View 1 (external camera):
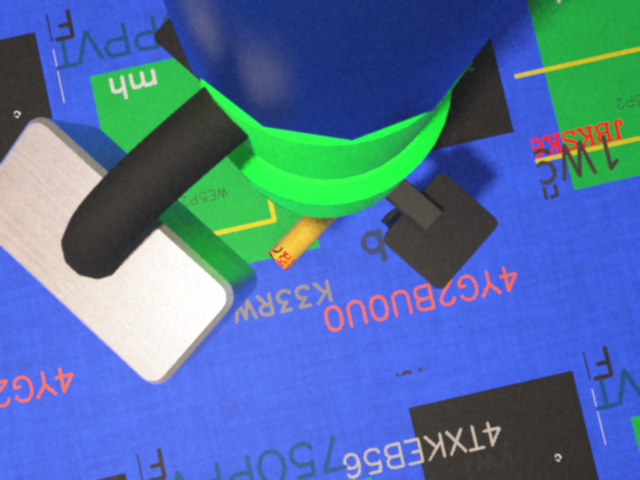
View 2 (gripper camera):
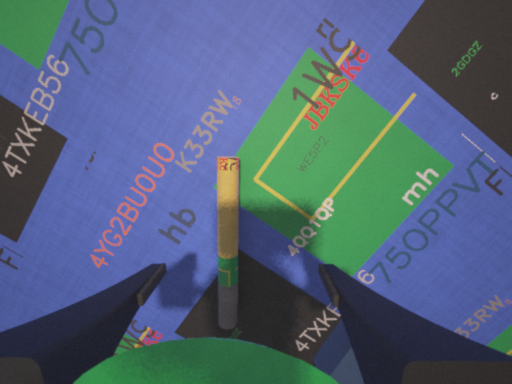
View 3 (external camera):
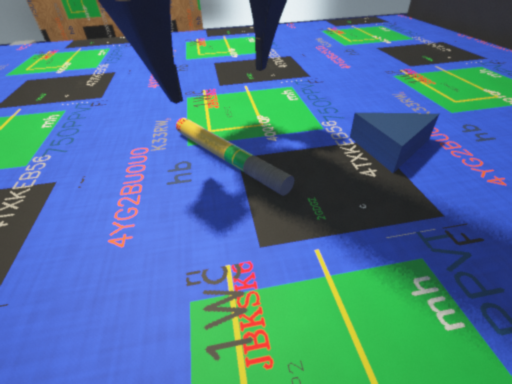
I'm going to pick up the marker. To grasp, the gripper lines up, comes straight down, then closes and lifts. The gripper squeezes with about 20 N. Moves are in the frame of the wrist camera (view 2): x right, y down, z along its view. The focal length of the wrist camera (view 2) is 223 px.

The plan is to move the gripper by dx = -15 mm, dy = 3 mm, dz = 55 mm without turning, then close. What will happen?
It's held firmly, and lifts cleanly.

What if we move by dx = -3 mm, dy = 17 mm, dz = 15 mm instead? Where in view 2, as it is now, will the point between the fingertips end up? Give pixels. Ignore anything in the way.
(238, 287)

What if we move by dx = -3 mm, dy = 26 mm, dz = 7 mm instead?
(238, 308)

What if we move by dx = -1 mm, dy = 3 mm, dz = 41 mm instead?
(243, 252)

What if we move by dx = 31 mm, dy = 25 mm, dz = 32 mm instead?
(289, 287)

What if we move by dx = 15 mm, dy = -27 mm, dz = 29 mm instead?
(267, 213)
